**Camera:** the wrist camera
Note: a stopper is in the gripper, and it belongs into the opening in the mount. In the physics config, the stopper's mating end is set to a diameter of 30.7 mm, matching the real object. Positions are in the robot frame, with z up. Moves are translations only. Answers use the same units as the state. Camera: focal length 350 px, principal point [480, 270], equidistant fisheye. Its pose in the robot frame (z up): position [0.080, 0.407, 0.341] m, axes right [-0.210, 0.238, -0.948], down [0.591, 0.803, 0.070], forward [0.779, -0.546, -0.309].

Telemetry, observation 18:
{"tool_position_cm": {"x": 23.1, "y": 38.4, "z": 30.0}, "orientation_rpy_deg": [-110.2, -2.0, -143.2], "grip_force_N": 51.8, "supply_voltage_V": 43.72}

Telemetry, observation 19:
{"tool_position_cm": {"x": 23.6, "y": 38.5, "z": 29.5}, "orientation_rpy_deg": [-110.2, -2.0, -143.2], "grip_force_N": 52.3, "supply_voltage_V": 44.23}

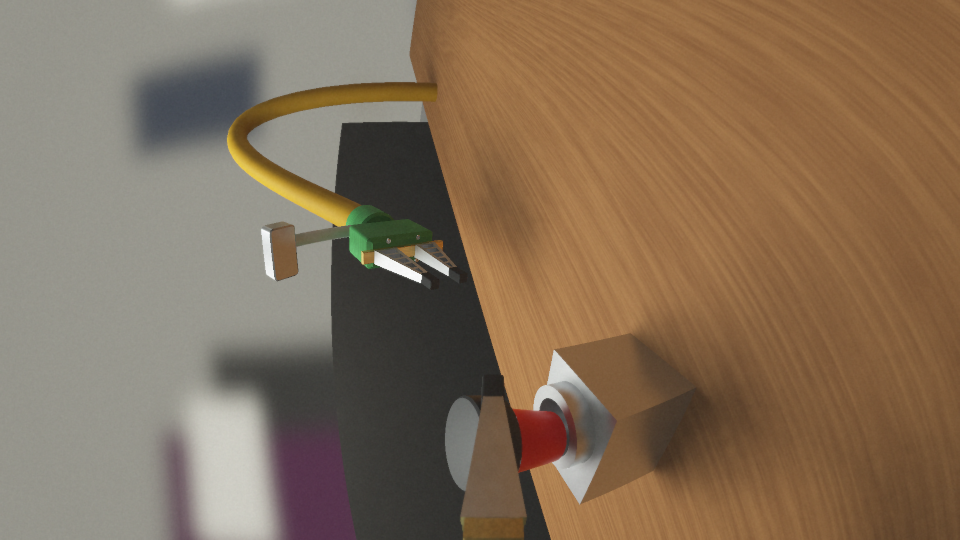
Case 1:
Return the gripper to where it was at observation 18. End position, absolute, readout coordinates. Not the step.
{"x": 23.1, "y": 38.4, "z": 30.0}

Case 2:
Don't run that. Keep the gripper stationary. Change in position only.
{"x": 0.0, "y": 0.0, "z": 0.0}

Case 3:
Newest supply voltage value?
44.23 V

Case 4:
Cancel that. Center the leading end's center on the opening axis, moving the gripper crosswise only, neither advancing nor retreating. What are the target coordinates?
{"x": 23.9, "y": 38.1, "z": 29.5}
